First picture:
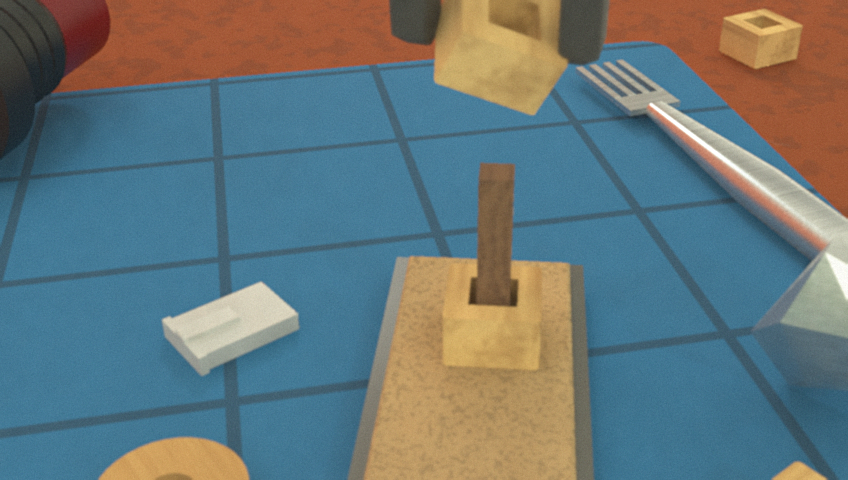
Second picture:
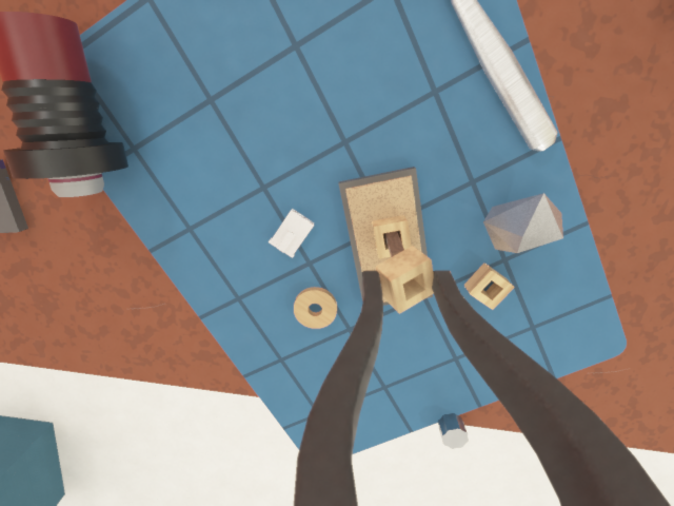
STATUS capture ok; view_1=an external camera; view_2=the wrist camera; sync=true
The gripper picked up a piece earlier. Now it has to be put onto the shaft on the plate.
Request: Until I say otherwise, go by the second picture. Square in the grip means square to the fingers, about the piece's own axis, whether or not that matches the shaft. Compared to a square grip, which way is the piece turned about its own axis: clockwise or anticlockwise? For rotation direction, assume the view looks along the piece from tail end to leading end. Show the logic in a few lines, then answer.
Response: Across its leading end, its midline runs from (379, 282) to (416, 261)
Square in the fingers, that would run from (378, 277) to (416, 266)
So it's rolled about 16° anticlockwise
=> Anticlockwise
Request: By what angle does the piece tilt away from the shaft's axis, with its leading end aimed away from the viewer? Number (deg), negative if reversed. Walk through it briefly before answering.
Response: Leading end at (397, 272)
10 mm back along its center line: (410, 283)
If it were straight, that would be at (400, 281)
The difference has a component of 6.4 px away from the viewer
At about 2.09 px/mm, that's 6.4 / 2.09 = 3.1 mm
Its tail end leans asin(3.1 / 10) = 18° that way, so its leading end points toward the viewer
=> -18
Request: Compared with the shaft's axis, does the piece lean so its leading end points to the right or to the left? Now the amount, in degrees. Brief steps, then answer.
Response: Leading end at (397, 272)
10 mm back along its center line: (410, 283)
If it were straight, that would be at (400, 281)
The difference has a component of 8.9 px to the right
At about 2.34 px/mm, that's 8.9 / 2.34 = 3.8 mm
Its tail end leans asin(3.8 / 10) = 22° that way, so its leading end points to the left
=> Left, 22°
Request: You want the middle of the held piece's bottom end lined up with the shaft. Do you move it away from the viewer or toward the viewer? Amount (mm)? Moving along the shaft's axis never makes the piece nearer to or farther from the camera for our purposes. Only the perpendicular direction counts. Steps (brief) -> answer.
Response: The second picture: leading end at (397, 272), shaft at (399, 258)
The first picture: leading end at (484, 64), shaft at (496, 171)
Let g be the gap along the axis, d the offset away from the second picture's camera, and s the offset to the right in the second picture
s ≈ -2.6 mm
In the second picture it looks 5.9 mm out along the axis: 0.38 g + 0.92 d + 0.02 s = 5.9
In the first picture it looks 20.1 mm out along the axis: 0.88 g - 0.48 d + 0.05 s = 20.1
Solving: g = 21.6 mm, d = -2.5 mm
=> Away, 2.5 mm
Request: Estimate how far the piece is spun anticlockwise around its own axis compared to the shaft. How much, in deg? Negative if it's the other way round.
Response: 7
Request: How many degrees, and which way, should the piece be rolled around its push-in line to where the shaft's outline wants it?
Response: 7° clockwise.
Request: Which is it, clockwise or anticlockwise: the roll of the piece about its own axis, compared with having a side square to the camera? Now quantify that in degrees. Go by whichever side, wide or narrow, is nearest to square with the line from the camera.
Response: Clockwise, 26°
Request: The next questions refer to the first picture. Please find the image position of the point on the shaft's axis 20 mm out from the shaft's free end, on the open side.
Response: (499, 77)
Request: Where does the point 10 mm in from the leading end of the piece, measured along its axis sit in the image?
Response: (507, 24)
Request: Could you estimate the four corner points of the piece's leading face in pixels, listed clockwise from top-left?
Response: (436, 12), (531, 46), (534, 117), (433, 83)
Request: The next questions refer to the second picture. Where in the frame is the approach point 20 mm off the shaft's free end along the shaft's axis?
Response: (404, 273)
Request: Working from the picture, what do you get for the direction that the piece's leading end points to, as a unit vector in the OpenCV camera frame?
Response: [-0.43, -0.46, 0.77]
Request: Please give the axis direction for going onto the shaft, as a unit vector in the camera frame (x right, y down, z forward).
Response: [0.03, -0.35, 0.94]
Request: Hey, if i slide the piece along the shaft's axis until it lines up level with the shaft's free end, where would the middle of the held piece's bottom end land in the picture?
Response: (392, 255)
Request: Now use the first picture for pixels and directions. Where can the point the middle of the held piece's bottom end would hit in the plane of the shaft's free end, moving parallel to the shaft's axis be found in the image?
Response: (482, 165)
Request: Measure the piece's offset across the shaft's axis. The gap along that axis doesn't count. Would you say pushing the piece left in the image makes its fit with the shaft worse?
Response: Yes
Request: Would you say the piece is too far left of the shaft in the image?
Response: Yes
